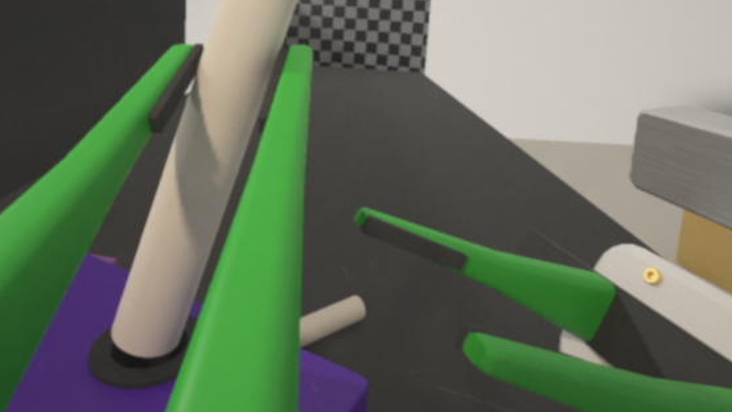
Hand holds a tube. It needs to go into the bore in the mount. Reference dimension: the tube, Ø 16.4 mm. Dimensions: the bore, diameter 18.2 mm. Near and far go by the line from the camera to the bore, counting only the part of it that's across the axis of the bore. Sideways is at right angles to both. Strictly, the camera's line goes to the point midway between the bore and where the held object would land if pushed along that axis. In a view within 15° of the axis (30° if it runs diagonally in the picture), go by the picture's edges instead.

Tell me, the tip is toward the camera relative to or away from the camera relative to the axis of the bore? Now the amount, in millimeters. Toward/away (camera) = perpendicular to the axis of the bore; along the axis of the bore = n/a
toward, 2 mm
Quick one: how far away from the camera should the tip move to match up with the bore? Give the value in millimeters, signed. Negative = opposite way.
2
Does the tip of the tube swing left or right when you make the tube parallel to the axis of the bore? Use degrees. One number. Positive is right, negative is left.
16
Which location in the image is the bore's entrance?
[150, 343]
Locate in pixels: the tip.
[146, 333]
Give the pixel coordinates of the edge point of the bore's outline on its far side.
[150, 322]
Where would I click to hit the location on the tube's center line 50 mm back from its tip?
[209, 147]
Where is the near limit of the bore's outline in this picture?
[150, 367]
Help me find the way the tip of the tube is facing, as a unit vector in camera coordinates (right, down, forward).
[-0.34, 0.93, 0.10]
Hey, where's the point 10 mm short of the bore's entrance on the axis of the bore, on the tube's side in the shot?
[150, 306]
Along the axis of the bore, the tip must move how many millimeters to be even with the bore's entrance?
4 mm
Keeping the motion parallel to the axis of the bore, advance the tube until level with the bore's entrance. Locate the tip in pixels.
[146, 349]
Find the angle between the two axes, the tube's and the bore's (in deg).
16°
